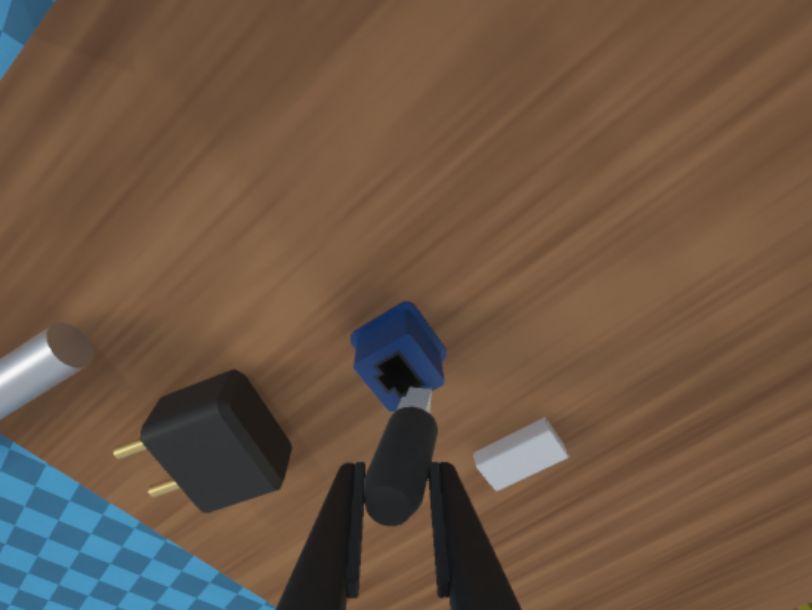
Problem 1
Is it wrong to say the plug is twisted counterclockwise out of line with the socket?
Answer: Yes

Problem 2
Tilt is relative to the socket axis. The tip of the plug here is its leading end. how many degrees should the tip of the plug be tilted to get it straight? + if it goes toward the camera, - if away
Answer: +12°

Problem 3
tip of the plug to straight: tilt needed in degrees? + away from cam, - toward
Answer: -12°

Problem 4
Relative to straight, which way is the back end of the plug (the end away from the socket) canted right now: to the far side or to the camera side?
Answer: Camera side

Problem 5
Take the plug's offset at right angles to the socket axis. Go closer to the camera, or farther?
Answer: Closer.

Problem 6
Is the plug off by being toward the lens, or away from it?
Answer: Away from the lens, 10.1 mm.

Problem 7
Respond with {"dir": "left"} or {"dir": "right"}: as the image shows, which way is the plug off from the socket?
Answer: {"dir": "right"}

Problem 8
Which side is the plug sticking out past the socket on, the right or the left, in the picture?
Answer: right

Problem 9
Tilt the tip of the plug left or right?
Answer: Left

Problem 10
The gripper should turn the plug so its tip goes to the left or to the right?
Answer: So the tip goes to the left.

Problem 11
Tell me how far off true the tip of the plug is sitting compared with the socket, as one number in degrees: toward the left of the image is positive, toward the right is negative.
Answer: -10°
